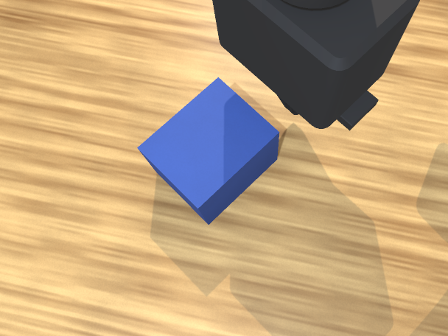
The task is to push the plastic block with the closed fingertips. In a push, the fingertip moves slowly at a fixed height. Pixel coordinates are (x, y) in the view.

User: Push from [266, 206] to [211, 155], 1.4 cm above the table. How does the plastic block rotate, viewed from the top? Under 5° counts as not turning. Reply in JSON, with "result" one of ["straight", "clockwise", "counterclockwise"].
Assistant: {"result": "straight"}
